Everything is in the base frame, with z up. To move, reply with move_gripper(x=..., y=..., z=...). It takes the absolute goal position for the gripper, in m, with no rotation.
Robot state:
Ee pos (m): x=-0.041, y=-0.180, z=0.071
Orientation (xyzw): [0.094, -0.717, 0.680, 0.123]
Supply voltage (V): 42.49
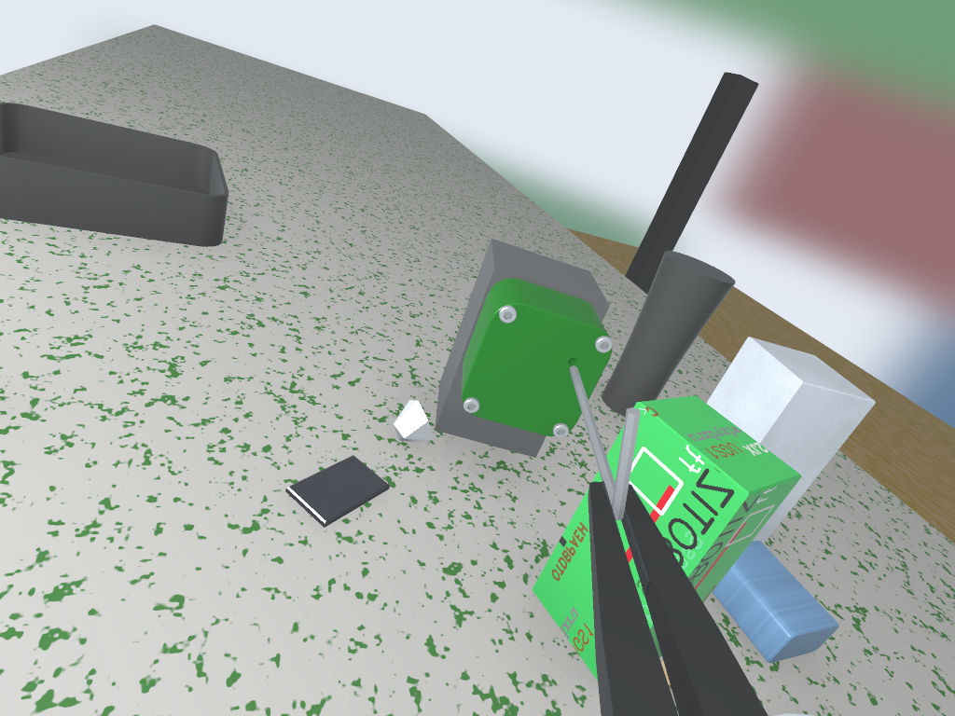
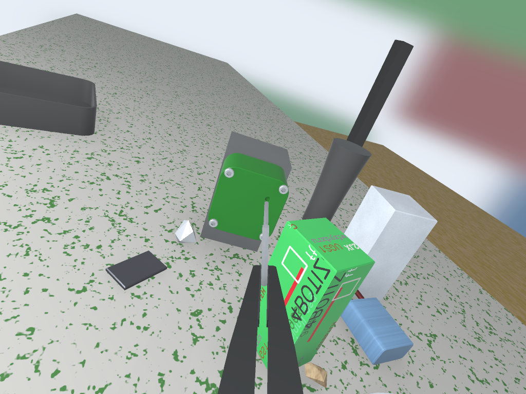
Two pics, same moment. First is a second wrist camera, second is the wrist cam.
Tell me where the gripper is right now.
x=-0.041, y=-0.180, z=0.071
